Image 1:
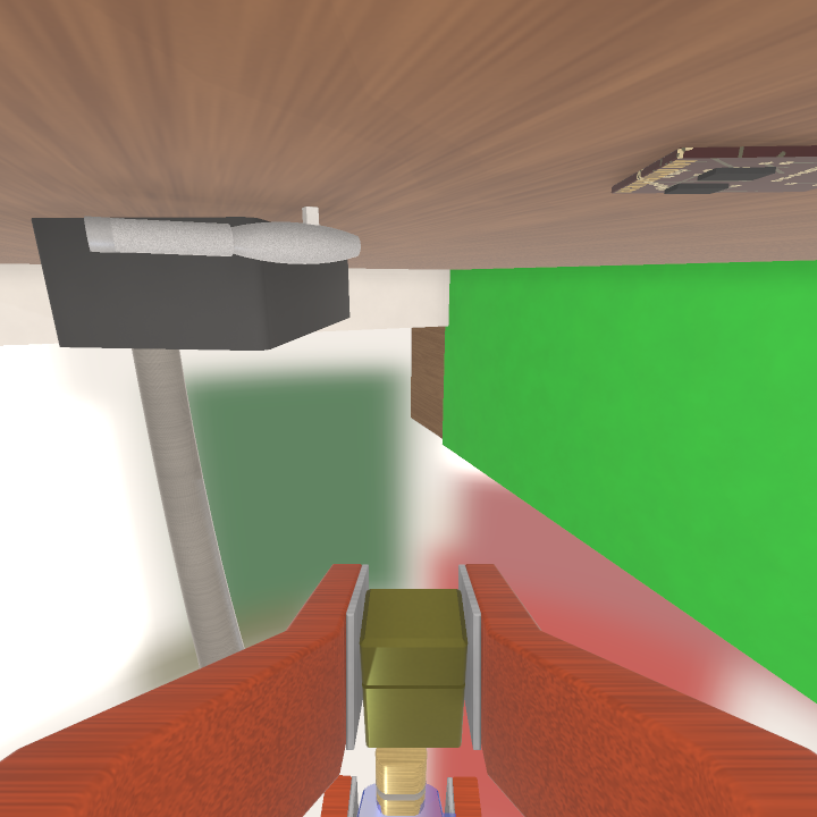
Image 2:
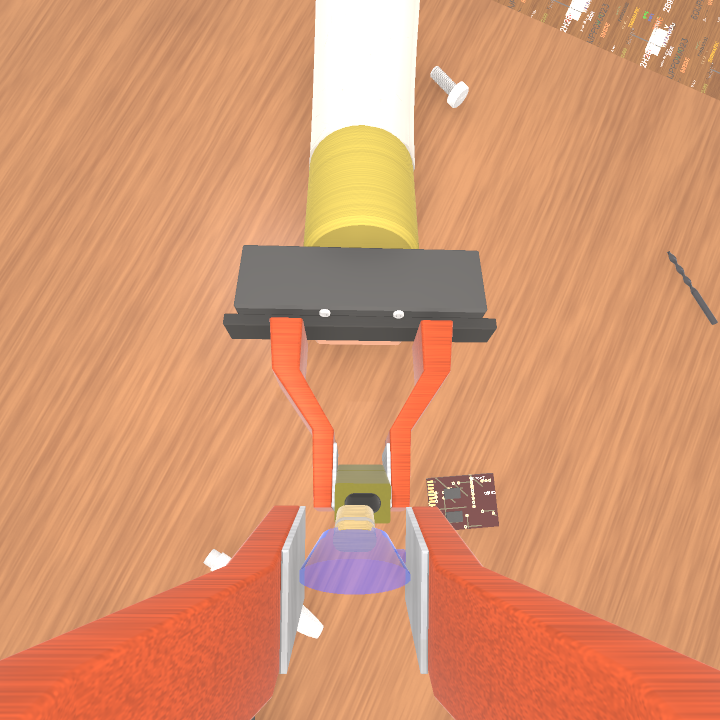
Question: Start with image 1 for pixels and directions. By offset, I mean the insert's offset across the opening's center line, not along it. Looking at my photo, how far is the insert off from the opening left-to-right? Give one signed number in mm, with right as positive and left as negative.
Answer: -3 mm

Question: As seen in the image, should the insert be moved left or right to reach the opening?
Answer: Right
